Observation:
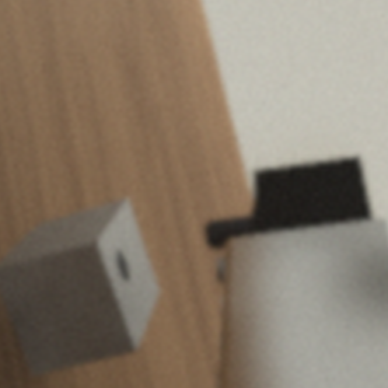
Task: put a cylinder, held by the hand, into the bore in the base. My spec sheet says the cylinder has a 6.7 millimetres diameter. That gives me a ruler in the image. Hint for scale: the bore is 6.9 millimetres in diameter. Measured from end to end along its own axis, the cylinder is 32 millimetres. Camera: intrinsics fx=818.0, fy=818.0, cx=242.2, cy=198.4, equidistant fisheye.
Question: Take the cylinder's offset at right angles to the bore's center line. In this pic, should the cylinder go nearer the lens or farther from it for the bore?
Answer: Nearer
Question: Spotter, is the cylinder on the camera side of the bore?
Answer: No
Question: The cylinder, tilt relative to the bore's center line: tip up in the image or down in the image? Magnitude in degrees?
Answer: up, 8°
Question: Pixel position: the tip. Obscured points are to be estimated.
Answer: [206, 235]
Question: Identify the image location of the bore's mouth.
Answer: [122, 266]
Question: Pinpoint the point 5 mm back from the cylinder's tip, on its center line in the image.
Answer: [229, 233]
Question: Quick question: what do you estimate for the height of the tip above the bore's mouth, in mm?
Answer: 15 mm
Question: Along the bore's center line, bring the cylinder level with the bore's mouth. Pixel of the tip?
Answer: [142, 253]
